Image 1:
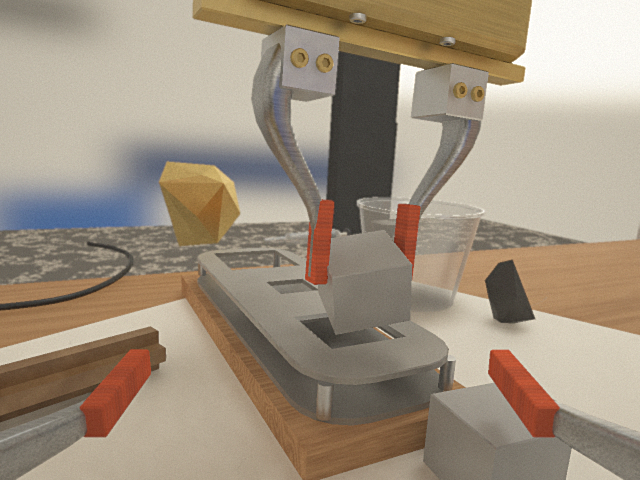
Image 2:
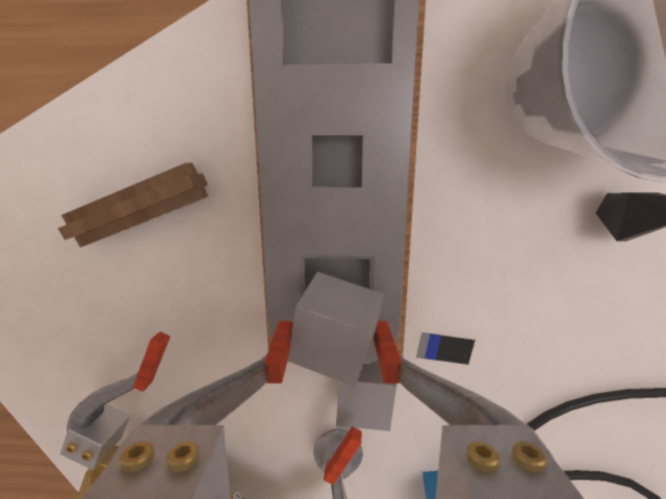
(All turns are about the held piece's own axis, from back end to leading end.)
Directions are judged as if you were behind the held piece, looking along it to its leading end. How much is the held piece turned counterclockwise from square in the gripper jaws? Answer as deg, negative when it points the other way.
-11.9
